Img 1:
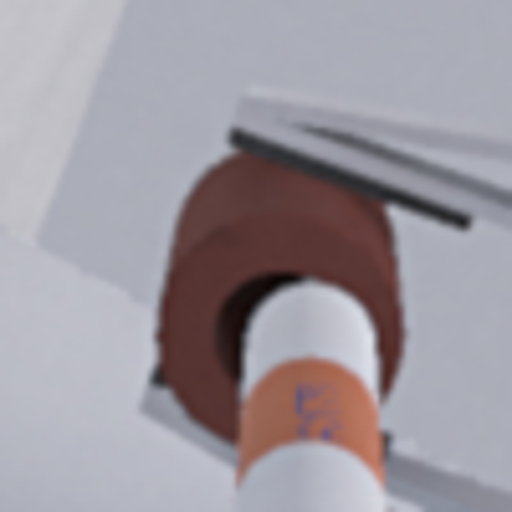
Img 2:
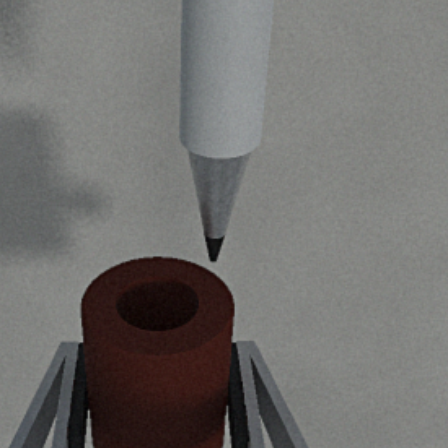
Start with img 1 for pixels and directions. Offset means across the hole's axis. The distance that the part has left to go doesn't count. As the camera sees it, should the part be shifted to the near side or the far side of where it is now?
the far side

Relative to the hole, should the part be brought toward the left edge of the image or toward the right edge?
It should be brought toward the left edge.

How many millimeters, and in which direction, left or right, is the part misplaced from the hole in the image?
2.5 mm, right
